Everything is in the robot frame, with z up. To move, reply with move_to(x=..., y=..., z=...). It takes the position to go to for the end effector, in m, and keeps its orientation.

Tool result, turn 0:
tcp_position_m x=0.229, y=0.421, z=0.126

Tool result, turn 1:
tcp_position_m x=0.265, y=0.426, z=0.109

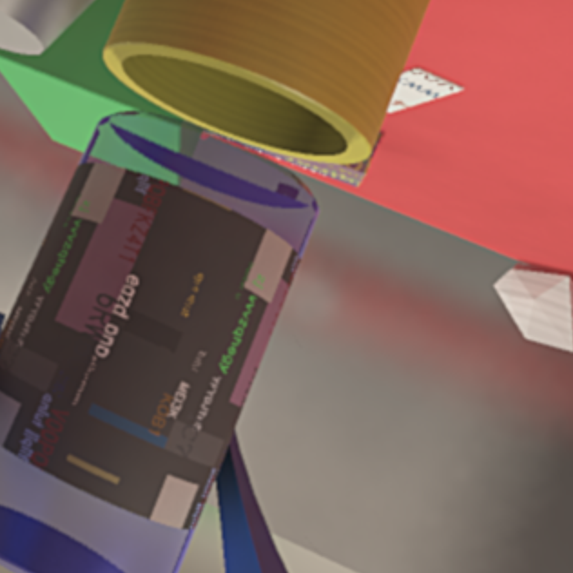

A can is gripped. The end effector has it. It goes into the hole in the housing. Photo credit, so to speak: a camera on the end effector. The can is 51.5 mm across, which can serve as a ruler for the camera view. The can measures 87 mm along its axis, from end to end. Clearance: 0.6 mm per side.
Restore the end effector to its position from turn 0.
move_to(x=0.229, y=0.421, z=0.126)
